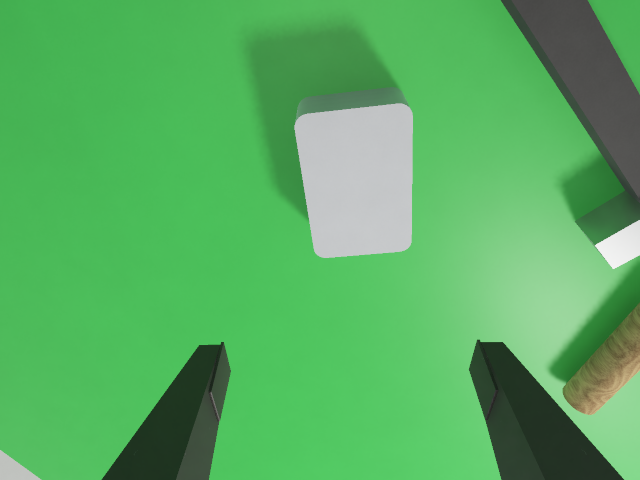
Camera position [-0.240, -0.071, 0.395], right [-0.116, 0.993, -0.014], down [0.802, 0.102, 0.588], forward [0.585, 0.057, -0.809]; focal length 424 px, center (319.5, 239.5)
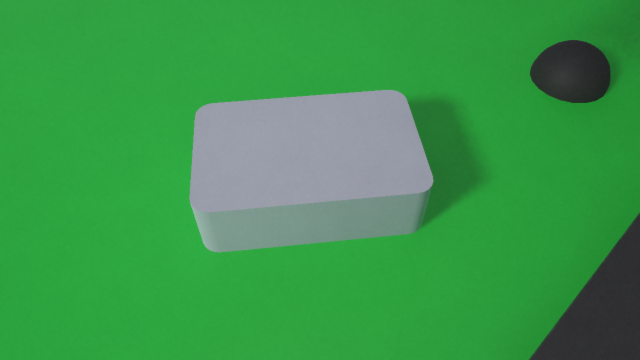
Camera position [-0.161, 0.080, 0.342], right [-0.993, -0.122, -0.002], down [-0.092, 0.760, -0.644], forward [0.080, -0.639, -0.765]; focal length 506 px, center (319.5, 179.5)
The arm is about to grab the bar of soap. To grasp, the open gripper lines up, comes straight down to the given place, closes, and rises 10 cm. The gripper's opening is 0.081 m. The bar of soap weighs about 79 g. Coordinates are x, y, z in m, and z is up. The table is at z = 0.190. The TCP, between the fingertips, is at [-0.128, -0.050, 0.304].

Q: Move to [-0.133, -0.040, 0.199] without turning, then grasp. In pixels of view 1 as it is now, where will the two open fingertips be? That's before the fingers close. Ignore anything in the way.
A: [283, 192] and [437, 189]

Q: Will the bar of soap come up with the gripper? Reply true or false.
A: true
